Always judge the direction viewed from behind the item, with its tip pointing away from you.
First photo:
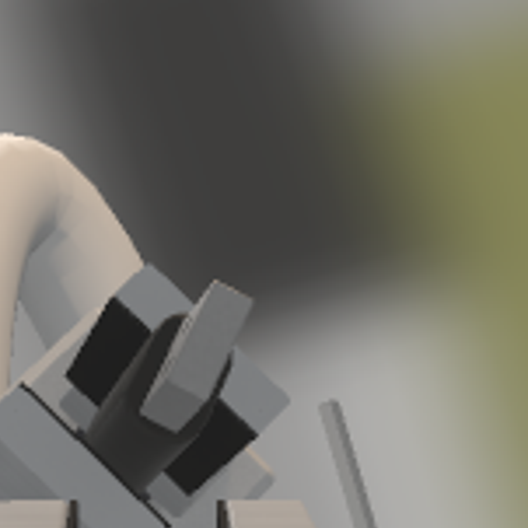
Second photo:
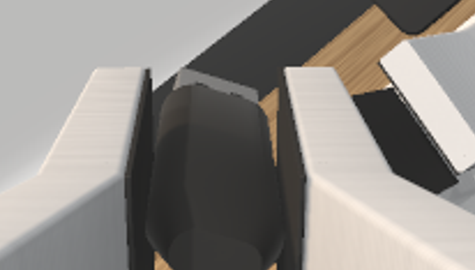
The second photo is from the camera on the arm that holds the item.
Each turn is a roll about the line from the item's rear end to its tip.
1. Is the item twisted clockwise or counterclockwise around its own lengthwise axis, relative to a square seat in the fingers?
clockwise
